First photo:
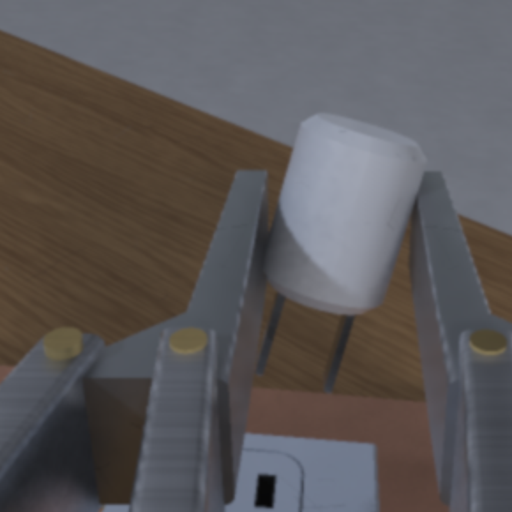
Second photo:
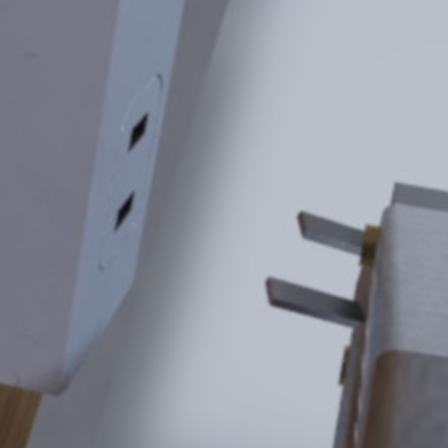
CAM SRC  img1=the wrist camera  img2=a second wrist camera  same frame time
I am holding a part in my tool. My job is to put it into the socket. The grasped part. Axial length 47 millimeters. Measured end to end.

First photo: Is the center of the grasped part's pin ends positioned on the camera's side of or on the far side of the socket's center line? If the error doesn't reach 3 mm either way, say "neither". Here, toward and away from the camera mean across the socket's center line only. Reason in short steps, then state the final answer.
The first photo: tip at (292, 377), socket at (231, 488)
The second photo: tip at (283, 257), socket at (131, 171)
Let g be the gap along the axis, d the offset away from the first photo's camera, and s the offset to the right in the first photo
s ≈ 9.3 mm
In the first photo it looks 19.2 mm out along the axis: 0.71 g + 0.7 d - 0.03 s = 19.2
In the second photo it looks 24.8 mm out along the axis: 0.98 g + 0.17 d + 0.09 s = 24.8
Solving: g = 23.8 mm, d = 3.7 mm
Answer: far side
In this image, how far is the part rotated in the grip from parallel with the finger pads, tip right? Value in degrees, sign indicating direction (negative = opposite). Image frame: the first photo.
-16
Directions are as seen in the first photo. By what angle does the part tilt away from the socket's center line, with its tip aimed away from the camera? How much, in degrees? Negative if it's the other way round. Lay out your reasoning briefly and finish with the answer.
If it were straight, the part would be seen about 52° from end-on
It's seen about 68° from end-on
Its tail end leans 68 - 52 = 16° away from the camera, so its tip points towards the camera
Answer: -16
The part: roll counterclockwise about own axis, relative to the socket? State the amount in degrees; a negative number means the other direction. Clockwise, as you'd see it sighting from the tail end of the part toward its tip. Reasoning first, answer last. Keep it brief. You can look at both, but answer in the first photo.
Across its tip, its midline runs from (255, 367) to (330, 387)
Matched to the socket, that would run from (255, 367) to (330, 387)
So it's rolled about 0°
Answer: 0
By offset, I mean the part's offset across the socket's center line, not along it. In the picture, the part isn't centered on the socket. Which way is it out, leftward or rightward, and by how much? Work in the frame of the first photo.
Rightward, 9.3 mm
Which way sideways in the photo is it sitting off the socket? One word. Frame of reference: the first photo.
right
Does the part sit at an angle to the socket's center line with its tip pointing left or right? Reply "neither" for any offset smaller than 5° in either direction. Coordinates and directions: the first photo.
left
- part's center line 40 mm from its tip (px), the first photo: (355, 168)
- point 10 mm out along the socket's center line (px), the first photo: (235, 446)
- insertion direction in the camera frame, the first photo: [-0.12, 0.91, 0.40]
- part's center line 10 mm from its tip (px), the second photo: (341, 274)
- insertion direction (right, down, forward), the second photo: [-0.96, -0.26, -0.13]
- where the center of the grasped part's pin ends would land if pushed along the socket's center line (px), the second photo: (129, 217)
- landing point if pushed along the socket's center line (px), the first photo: (282, 477)
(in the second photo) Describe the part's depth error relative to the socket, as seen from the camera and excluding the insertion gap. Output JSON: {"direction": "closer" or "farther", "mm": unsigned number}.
{"direction": "farther", "mm": 7.3}
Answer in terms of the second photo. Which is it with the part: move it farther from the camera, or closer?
Move it closer to the camera, 7.3 mm.
